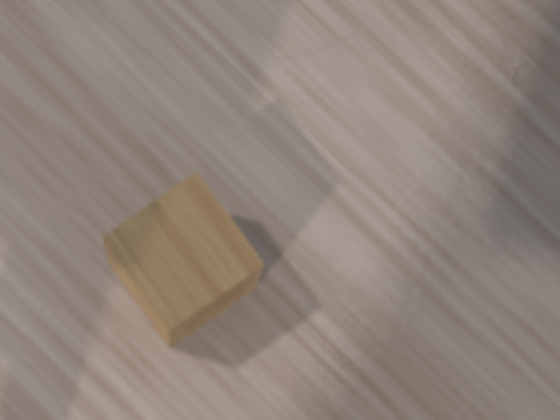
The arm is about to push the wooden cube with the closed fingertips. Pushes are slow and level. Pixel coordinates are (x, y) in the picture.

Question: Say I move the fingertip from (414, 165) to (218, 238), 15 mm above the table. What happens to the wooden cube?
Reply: It slides along with almost no turn.
